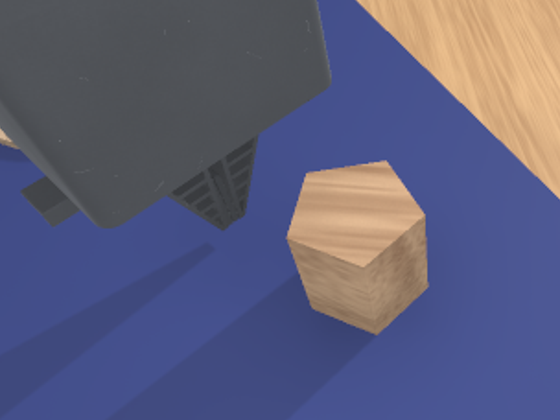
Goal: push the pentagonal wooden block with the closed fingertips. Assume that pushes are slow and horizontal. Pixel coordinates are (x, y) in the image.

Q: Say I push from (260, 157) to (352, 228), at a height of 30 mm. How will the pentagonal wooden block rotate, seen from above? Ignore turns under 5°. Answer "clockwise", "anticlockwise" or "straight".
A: straight
